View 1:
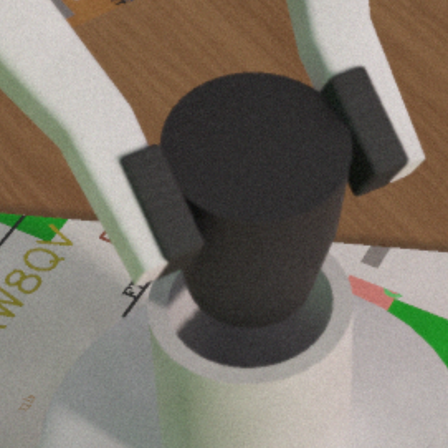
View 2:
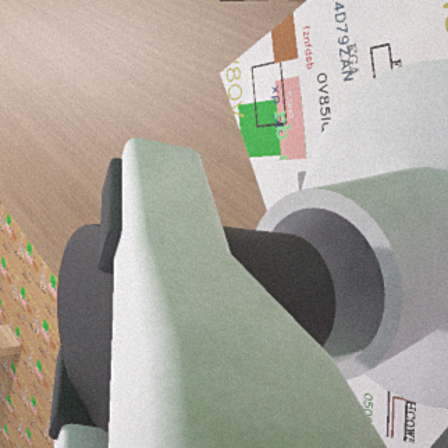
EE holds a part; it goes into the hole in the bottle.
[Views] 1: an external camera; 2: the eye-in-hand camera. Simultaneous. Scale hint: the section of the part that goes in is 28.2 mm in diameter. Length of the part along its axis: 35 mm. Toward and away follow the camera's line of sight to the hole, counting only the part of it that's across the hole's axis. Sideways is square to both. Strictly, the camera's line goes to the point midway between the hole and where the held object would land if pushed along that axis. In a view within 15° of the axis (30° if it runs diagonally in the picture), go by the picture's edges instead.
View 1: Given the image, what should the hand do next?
Tilt the part's rear end 3° left and 6° away from the camera, pivoting on its leading end. Then guide it straight in.
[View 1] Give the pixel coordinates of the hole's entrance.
(250, 302)
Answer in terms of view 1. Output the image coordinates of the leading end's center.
(249, 274)
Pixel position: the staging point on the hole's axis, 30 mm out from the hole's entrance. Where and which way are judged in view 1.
(245, 182)
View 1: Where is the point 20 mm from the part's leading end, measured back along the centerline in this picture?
(253, 203)
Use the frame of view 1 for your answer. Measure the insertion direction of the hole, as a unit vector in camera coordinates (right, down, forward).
[-0.04, 0.69, 0.72]
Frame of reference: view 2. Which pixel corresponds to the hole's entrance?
(317, 287)
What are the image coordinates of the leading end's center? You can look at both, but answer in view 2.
(289, 297)
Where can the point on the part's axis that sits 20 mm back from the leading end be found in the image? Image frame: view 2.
(188, 316)
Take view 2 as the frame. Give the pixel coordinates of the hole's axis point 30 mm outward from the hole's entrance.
(182, 330)
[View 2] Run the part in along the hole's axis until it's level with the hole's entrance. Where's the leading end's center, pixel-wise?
(317, 287)
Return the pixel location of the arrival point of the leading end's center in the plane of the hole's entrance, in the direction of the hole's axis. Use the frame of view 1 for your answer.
(250, 302)
